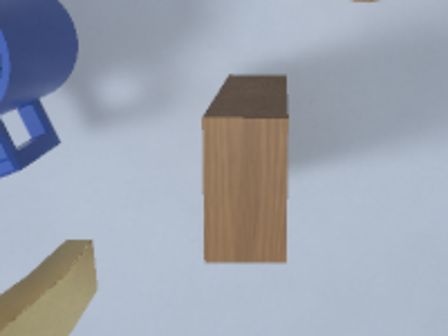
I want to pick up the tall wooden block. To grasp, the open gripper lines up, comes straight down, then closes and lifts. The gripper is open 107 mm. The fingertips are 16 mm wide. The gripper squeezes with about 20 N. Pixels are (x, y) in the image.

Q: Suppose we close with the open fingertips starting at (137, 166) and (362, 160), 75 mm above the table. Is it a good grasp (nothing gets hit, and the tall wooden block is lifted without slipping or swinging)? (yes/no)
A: yes
